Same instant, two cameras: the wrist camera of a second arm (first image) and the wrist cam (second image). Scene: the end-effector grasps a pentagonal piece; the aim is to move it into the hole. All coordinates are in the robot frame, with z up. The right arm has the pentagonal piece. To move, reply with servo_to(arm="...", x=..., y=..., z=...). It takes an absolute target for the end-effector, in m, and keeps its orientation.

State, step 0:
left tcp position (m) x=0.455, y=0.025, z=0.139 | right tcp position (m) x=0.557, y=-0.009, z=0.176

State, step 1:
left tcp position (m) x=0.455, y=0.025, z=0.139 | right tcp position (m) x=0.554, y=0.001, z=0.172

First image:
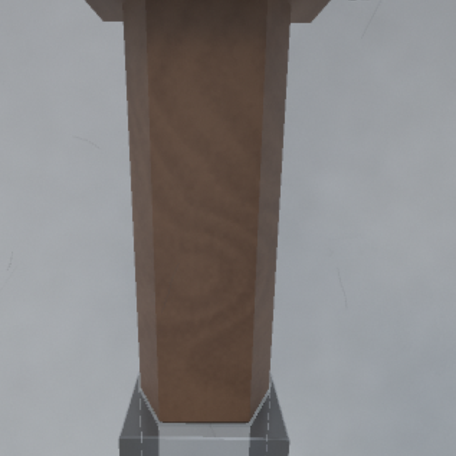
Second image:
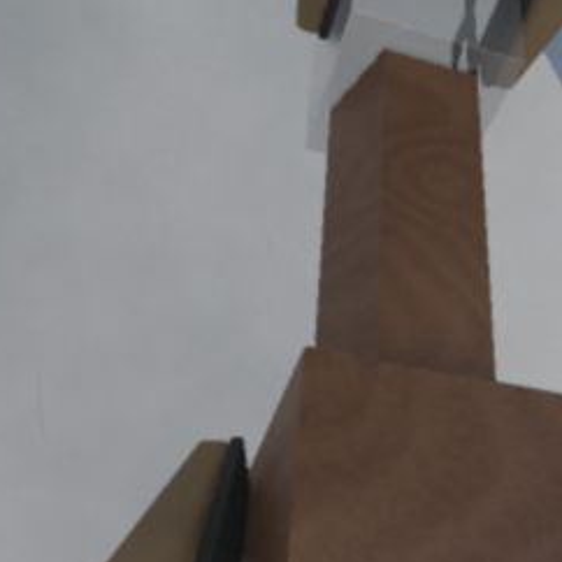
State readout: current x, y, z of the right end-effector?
x=0.554, y=0.001, z=0.172
